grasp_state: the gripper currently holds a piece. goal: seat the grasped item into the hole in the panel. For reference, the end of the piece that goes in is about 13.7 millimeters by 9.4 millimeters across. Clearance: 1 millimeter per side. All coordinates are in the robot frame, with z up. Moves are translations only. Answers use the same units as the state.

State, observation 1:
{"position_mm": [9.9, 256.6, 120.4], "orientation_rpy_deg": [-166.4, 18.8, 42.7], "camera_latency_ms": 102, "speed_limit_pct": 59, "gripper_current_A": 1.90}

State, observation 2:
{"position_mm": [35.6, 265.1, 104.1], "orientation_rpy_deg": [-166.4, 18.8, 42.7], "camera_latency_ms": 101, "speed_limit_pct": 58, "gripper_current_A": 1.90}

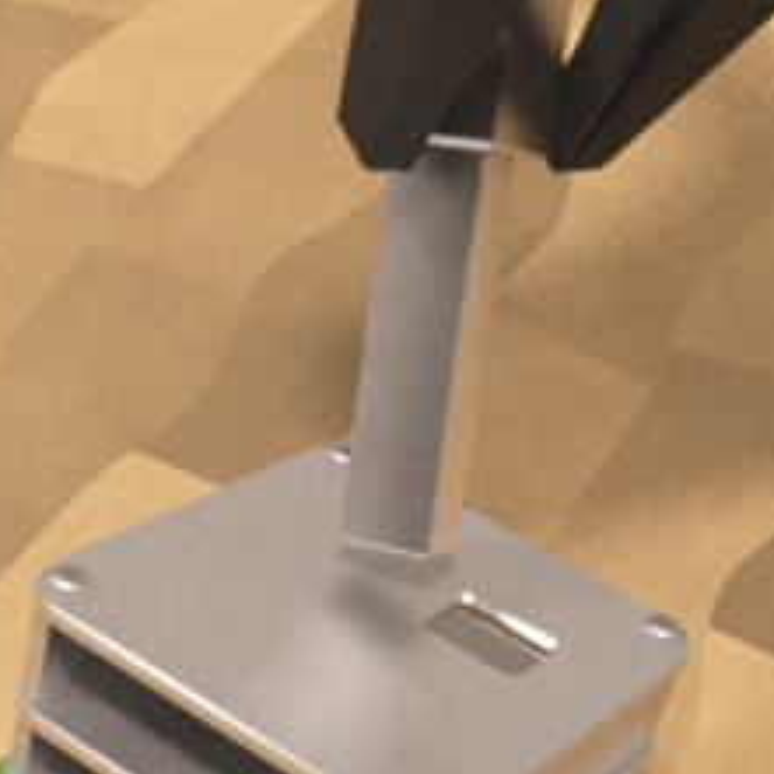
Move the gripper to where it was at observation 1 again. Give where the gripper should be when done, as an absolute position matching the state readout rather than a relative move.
[9.9, 256.6, 120.4]
